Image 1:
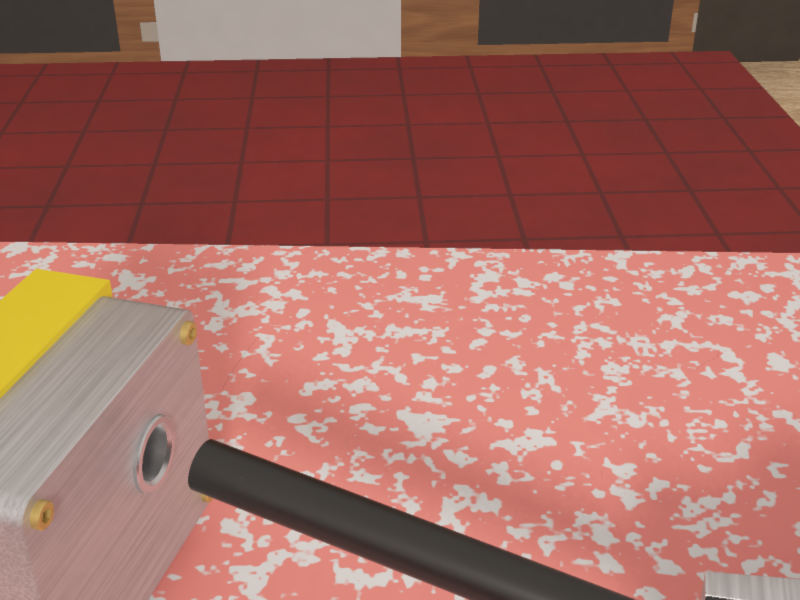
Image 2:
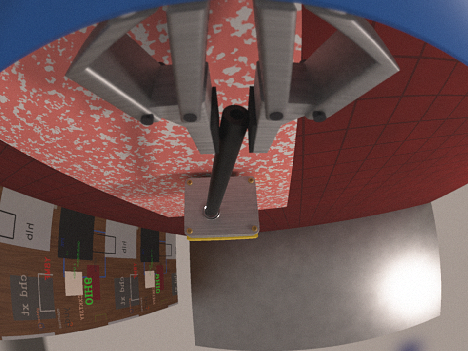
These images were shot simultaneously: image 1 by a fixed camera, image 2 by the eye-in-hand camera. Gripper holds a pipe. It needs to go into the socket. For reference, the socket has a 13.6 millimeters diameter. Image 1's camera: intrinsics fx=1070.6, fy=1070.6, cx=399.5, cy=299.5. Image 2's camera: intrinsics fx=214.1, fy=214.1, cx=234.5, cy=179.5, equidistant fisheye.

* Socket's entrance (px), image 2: (211, 210)
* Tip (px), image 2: (212, 209)
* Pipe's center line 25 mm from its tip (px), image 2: (214, 200)
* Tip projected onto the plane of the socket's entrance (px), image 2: (212, 212)
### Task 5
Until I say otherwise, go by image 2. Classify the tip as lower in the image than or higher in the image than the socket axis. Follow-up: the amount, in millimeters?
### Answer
1.2 mm lower
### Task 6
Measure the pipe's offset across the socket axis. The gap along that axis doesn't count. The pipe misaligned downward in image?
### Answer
Yes
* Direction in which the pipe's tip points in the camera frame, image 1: [-0.91, -0.29, 0.29]
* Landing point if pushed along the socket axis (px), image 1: (153, 454)
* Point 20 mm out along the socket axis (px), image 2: (209, 206)
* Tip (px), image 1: (202, 464)
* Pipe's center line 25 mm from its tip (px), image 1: (296, 500)
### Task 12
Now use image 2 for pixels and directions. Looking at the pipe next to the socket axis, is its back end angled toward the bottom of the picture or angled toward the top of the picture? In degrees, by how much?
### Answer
6° up
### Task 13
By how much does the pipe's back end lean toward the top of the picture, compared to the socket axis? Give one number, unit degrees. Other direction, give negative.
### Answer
+6
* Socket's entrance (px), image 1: (157, 454)
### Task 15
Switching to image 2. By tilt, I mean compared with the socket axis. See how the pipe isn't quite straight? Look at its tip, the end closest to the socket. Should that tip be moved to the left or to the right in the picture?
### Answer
Right
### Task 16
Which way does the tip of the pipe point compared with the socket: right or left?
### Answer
Left
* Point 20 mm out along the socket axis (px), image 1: (234, 469)
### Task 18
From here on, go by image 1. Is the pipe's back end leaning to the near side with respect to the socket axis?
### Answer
Yes
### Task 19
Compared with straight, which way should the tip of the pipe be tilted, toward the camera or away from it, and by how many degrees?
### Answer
Toward the camera, 2°
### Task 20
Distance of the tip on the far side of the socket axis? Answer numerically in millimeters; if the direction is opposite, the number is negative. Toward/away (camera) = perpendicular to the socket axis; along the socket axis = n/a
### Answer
-2.1
